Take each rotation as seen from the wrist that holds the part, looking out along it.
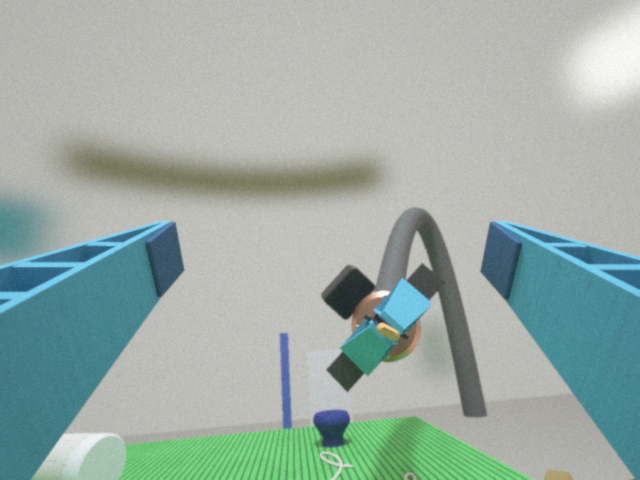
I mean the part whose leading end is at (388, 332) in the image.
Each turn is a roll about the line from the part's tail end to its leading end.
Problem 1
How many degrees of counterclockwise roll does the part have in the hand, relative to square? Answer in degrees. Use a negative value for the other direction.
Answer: -17
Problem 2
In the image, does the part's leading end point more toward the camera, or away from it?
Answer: Toward
